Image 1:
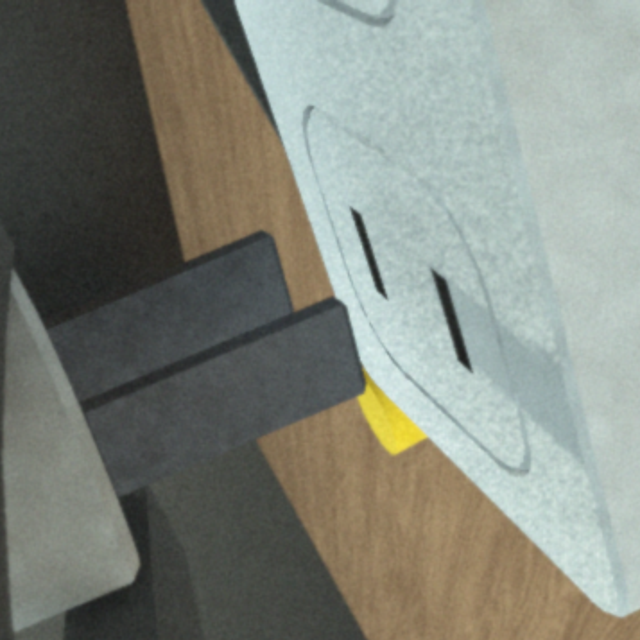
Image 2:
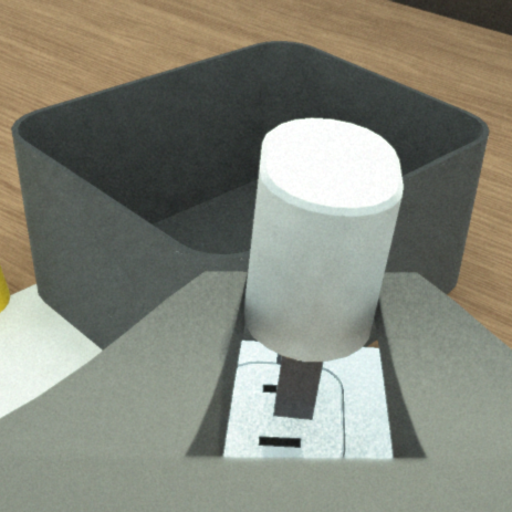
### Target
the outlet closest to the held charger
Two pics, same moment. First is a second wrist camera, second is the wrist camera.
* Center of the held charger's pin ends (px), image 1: [316, 305]
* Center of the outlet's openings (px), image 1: [408, 285]
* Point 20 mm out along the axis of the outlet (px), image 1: [131, 423]
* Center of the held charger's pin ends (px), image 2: [293, 389]
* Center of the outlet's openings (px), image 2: [281, 414]
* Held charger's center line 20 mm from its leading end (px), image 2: [309, 293]
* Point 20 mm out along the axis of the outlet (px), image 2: [286, 323]
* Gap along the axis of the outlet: 6.1 mm
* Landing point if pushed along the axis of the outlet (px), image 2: [291, 415]
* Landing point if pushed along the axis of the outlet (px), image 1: [401, 262]

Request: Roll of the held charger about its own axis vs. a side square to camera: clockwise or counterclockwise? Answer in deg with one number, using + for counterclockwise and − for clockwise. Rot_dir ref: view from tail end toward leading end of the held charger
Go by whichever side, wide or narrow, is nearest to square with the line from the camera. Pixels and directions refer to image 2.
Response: 5

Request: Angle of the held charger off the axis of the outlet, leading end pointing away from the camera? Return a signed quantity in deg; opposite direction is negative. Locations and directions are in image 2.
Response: 0

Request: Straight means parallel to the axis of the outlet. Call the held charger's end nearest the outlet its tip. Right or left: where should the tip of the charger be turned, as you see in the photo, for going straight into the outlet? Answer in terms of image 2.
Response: right

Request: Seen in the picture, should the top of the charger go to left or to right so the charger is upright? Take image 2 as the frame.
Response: left

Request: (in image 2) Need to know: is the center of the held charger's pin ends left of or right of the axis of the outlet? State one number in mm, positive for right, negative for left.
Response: 1.8
